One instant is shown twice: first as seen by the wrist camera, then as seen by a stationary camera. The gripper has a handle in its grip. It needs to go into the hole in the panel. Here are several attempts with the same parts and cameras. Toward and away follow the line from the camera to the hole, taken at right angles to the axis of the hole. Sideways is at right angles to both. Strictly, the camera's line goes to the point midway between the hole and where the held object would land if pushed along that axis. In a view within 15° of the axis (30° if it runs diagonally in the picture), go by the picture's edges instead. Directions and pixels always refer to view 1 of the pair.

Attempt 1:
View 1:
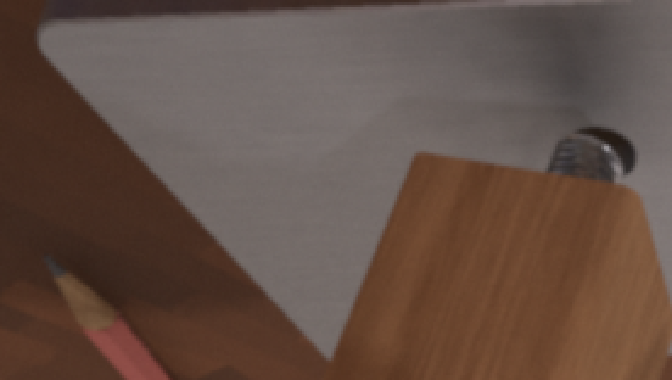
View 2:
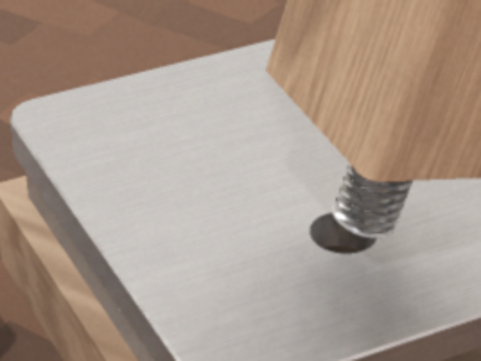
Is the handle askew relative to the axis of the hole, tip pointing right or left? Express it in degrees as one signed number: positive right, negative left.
14

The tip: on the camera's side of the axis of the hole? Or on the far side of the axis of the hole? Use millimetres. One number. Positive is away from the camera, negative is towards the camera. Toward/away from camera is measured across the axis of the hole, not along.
-3.8

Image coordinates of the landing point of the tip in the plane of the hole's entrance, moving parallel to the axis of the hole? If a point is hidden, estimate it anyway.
(591, 132)

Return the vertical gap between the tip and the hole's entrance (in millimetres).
4.9 mm

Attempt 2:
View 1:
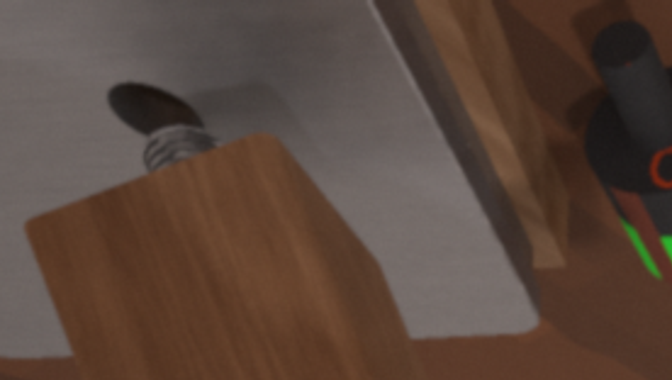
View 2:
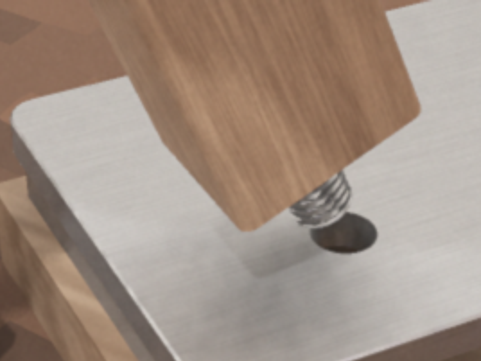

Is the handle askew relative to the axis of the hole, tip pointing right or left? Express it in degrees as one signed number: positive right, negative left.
-21

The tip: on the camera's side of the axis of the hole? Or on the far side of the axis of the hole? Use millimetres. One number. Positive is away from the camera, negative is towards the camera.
0.6

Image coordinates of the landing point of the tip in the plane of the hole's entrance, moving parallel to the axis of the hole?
(189, 129)

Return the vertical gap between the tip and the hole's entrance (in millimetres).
3.9 mm

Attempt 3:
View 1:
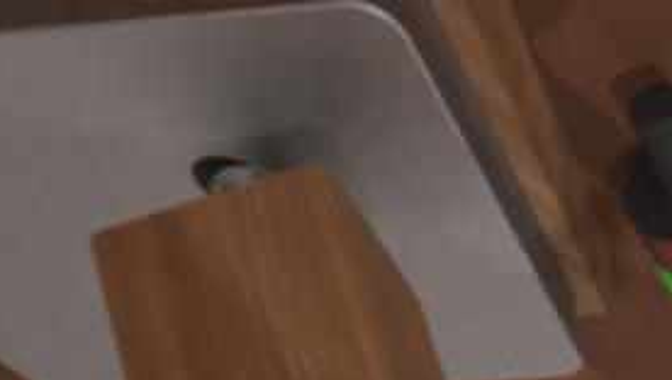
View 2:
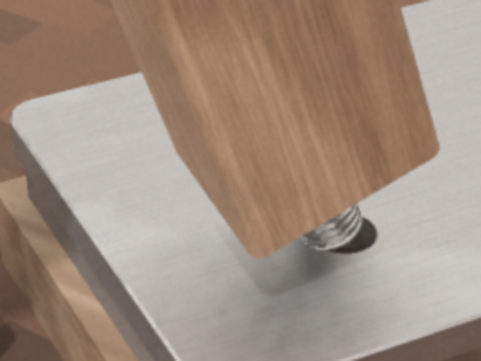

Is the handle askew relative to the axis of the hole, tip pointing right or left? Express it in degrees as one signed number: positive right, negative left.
-16

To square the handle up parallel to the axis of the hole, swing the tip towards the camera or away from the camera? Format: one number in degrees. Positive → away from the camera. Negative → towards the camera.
-13

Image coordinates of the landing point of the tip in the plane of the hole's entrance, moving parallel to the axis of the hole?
(251, 183)

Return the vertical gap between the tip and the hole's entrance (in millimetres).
1.8 mm
